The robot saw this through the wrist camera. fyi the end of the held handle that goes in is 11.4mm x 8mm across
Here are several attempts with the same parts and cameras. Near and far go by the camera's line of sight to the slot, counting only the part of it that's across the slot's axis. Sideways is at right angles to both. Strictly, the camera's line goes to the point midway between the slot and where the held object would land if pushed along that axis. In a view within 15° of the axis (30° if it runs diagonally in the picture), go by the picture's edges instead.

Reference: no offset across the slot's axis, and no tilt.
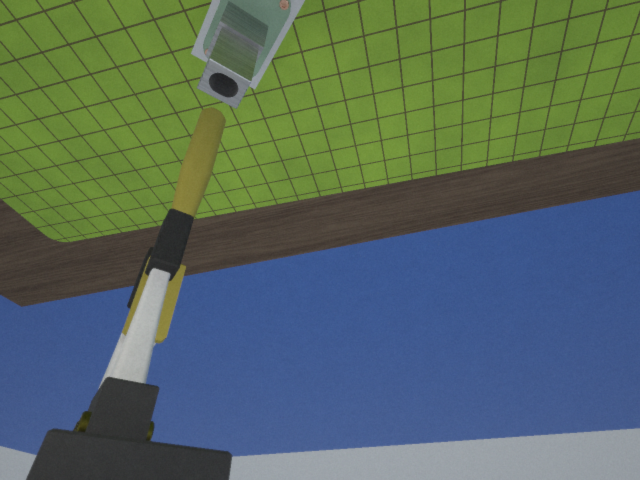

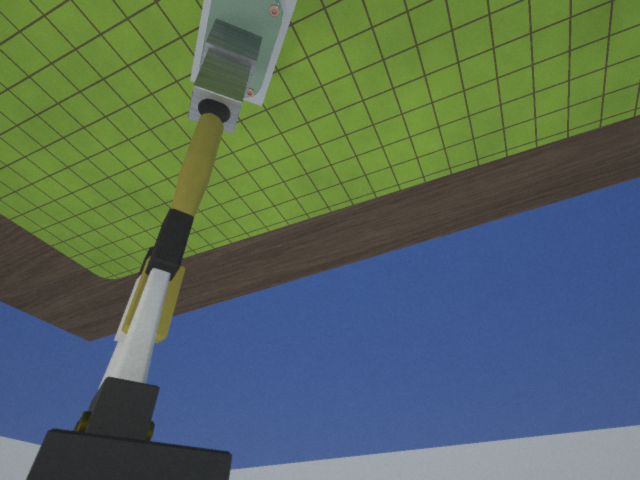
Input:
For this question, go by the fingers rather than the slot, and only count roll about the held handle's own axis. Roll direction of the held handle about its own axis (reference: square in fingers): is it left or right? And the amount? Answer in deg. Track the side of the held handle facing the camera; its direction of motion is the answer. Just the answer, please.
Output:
8° right
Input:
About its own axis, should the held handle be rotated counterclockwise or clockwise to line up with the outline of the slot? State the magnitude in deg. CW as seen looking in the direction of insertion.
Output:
18° counterclockwise
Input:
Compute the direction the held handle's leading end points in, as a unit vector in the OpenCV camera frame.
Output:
[-0.01, -0.74, 0.68]
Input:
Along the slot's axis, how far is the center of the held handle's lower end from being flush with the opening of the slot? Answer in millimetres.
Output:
0.3 mm

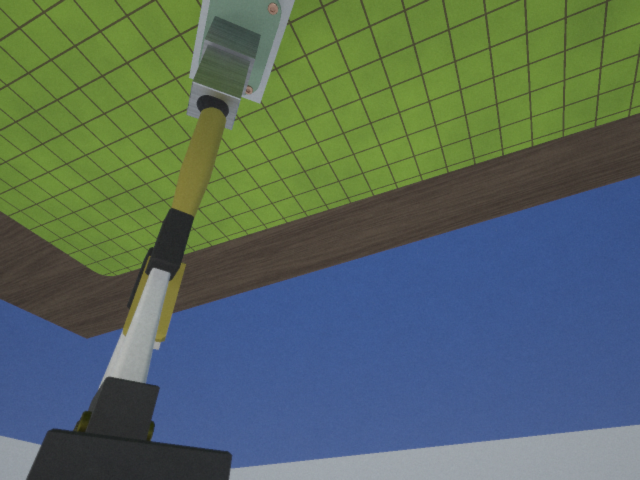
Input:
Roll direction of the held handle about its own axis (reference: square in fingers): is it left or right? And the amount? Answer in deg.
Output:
10° left
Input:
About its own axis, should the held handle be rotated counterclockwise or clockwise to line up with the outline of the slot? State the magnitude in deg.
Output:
0°
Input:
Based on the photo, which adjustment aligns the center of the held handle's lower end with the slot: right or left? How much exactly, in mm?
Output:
1.5 mm left
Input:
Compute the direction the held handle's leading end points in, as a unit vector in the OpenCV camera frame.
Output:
[0.00, -0.76, 0.65]
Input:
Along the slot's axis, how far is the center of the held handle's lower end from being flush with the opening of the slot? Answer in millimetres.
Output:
3.3 mm

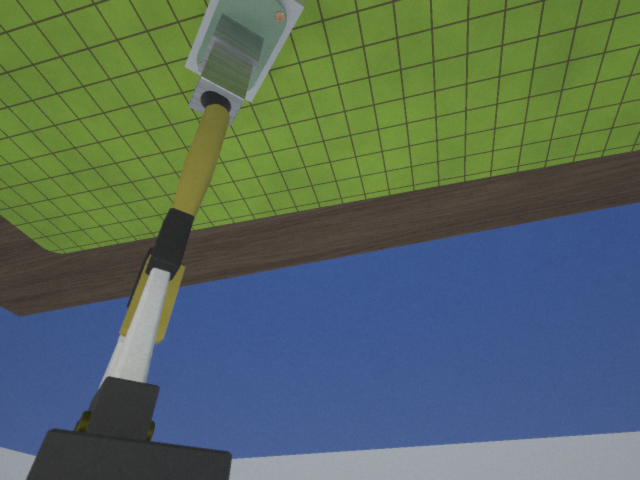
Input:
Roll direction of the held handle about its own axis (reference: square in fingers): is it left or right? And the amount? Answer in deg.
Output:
0°
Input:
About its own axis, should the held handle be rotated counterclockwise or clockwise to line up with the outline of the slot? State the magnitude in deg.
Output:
0°
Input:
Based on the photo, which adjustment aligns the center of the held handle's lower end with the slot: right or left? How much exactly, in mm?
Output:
2.3 mm left
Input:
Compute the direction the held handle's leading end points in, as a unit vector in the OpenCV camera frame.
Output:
[0.03, -0.77, 0.63]
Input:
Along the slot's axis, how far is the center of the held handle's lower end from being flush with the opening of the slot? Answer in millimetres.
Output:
10.2 mm

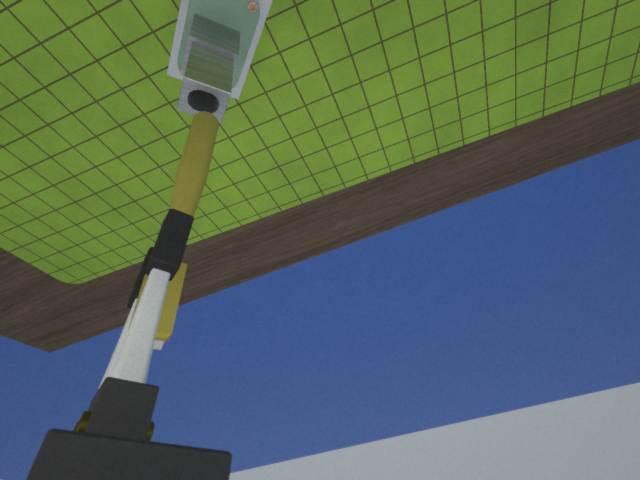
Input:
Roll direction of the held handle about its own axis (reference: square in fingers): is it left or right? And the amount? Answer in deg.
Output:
7° left
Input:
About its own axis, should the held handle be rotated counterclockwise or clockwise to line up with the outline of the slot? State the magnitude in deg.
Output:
0°
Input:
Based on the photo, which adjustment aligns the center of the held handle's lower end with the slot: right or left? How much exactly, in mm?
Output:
2.8 mm left
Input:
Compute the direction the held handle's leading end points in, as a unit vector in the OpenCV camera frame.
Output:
[-0.05, -0.75, 0.66]
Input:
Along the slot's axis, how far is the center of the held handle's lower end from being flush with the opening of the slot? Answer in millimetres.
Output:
10.2 mm

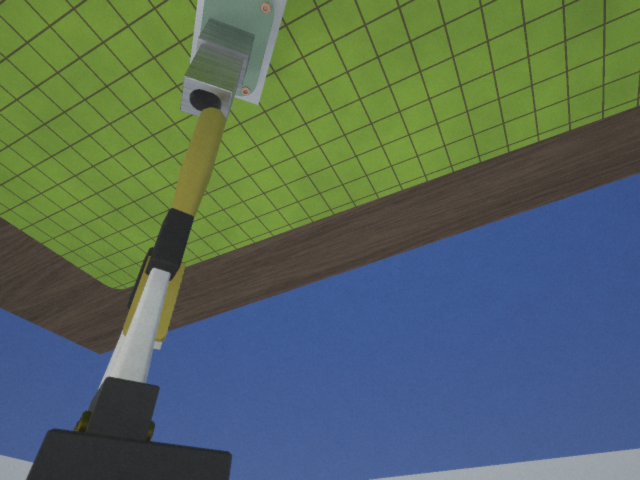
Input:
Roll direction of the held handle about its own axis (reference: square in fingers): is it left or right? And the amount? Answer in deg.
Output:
12° left
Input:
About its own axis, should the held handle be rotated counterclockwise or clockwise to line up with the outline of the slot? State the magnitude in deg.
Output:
1° counterclockwise
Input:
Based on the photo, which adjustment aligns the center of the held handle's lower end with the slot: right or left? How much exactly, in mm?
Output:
5.5 mm left
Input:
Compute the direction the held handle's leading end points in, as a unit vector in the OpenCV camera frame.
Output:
[0.00, -0.76, 0.65]
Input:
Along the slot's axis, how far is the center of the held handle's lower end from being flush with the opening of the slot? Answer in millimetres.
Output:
6.2 mm

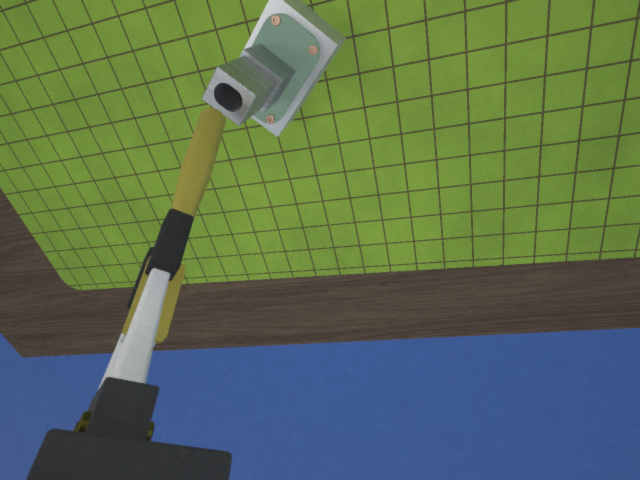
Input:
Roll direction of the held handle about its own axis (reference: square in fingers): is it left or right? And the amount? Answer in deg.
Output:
0°
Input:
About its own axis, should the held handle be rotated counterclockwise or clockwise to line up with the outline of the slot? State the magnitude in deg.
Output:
0°
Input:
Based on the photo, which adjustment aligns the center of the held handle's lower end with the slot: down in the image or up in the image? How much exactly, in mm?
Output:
2.7 mm up
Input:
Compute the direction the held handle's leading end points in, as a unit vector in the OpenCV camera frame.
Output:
[0.00, -0.76, 0.65]
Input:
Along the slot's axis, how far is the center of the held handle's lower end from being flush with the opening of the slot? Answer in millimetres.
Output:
10.8 mm

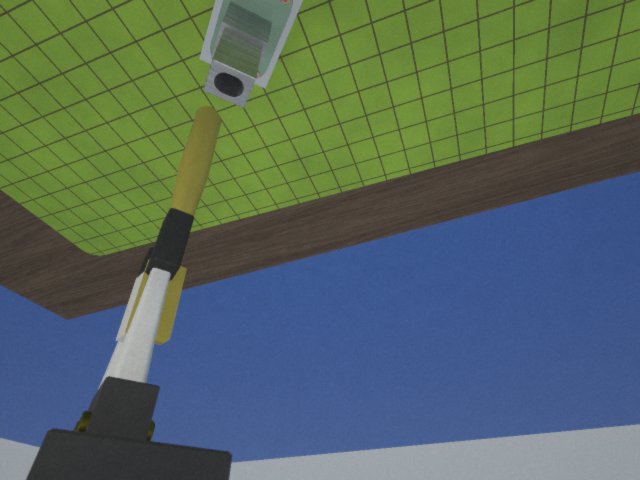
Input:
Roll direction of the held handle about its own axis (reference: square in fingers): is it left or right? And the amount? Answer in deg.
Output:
12° right
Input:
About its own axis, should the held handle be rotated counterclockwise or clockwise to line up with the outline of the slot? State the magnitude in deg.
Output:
18° counterclockwise
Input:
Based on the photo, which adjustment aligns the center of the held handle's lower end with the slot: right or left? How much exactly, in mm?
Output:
4.2 mm right
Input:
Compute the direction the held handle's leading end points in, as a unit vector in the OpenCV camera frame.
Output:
[-0.02, -0.77, 0.64]
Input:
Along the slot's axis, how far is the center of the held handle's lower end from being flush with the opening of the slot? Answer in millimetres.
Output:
23.7 mm
